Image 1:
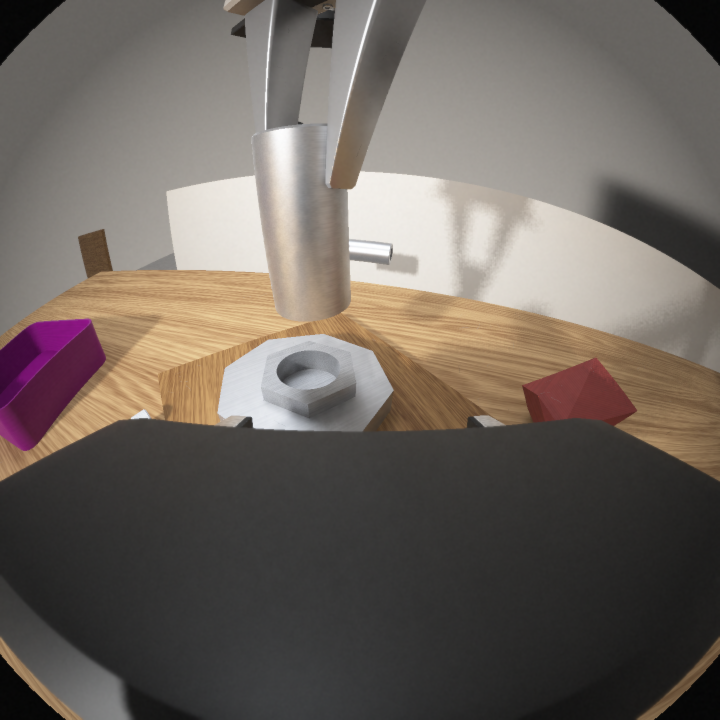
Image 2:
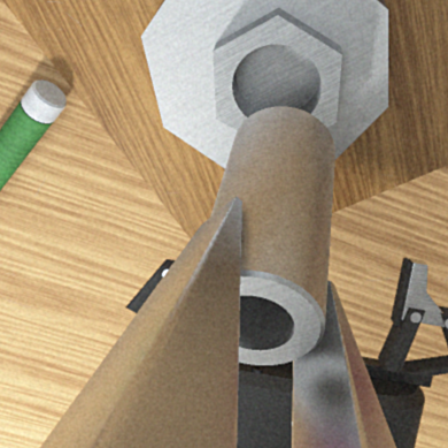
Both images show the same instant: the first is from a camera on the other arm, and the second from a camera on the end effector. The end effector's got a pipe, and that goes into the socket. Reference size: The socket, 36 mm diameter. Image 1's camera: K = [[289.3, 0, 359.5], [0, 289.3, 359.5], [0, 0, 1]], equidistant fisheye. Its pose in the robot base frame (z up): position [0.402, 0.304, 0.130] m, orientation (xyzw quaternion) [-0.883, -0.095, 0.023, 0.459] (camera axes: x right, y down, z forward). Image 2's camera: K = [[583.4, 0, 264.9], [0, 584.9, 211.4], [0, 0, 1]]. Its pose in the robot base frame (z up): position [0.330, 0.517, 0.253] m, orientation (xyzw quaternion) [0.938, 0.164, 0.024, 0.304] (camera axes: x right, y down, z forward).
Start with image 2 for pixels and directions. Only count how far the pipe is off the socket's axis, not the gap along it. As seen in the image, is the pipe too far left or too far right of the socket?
Too far right
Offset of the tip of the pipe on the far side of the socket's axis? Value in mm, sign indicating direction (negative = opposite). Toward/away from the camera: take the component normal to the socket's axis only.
4.7
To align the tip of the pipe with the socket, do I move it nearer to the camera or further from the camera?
Nearer
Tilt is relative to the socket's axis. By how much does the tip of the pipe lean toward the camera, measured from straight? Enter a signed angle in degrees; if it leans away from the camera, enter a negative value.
5°
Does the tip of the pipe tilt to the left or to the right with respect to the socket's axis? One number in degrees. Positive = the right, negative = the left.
4
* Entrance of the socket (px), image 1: [308, 368]
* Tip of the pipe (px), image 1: [313, 301]
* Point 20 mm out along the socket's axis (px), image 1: [306, 337]
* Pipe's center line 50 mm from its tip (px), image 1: [302, 192]
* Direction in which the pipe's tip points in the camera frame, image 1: [0.01, 0.76, 0.65]
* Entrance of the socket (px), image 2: [276, 88]
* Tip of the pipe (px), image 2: [283, 151]
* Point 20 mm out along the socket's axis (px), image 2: [274, 109]
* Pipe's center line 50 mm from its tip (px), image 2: [266, 250]
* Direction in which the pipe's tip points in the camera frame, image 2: [0.12, -0.64, 0.76]
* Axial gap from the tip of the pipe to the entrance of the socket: 42.5 mm
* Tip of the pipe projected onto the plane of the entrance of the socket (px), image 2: [286, 99]
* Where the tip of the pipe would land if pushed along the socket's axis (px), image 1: [316, 373]
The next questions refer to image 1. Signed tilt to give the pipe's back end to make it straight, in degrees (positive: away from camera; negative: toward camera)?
+4°
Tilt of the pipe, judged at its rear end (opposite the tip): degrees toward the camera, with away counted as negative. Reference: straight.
4°
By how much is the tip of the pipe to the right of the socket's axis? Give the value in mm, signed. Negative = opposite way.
4.1
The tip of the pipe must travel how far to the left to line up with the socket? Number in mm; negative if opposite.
4.1
